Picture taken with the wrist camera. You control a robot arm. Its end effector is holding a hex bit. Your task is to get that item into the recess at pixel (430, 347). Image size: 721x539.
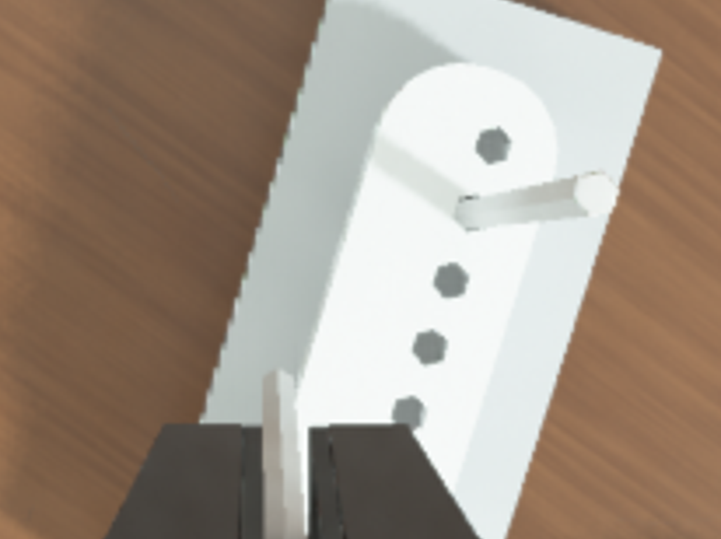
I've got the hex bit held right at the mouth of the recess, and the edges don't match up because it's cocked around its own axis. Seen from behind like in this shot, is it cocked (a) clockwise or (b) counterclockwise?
b
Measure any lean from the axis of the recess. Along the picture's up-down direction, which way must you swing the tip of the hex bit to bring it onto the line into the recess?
Downward
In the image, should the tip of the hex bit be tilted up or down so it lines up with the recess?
down
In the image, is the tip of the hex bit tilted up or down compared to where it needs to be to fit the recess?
up
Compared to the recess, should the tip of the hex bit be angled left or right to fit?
Left.
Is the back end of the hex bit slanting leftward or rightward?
It slants leftward.
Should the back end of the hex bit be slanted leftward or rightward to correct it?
It should be slanted rightward.
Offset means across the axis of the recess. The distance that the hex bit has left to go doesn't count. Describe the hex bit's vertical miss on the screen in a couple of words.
Too far down
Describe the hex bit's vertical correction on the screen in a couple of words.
Move it up
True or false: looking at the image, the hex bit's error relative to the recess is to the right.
False
